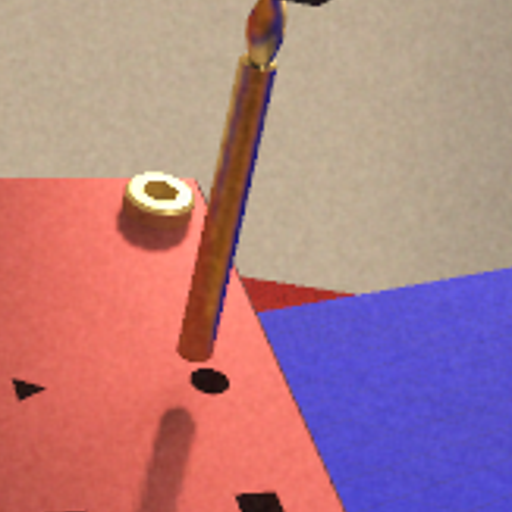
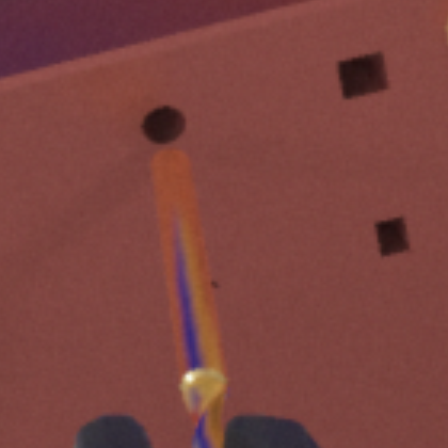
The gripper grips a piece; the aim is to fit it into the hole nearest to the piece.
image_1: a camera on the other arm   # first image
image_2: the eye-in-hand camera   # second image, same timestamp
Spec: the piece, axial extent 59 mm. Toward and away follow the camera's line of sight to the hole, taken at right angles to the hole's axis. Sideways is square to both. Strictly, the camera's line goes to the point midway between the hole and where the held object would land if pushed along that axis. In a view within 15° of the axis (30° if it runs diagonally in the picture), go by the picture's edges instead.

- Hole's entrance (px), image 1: [209, 381]
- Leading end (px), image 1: [193, 355]
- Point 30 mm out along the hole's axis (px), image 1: [279, 77]
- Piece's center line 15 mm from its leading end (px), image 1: [229, 194]
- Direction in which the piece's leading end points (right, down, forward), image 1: [-0.26, 0.84, 0.47]
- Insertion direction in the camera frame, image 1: [-0.27, 0.75, 0.61]
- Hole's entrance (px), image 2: [163, 125]
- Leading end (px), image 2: [170, 163]
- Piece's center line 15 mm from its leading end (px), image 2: [189, 282]
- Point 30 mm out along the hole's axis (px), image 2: [284, 388]
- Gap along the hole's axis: 3 mm
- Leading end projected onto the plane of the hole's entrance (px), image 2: [162, 144]
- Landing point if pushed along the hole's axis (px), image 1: [188, 378]
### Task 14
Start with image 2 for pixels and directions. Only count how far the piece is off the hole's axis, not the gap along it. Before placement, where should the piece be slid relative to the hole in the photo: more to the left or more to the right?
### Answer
It should be slid more to the right.
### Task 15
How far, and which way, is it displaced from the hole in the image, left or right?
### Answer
1 mm left
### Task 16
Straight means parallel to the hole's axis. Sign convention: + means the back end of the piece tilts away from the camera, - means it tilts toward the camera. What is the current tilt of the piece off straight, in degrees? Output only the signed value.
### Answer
-5
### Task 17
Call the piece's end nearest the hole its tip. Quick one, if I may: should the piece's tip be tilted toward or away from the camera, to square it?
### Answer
Toward
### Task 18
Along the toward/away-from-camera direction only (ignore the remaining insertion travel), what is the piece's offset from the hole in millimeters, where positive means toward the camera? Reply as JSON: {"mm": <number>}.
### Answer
{"mm": -2}
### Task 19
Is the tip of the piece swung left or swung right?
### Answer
It's swung right.
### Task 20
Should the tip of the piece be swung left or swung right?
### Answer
It should be swung left.
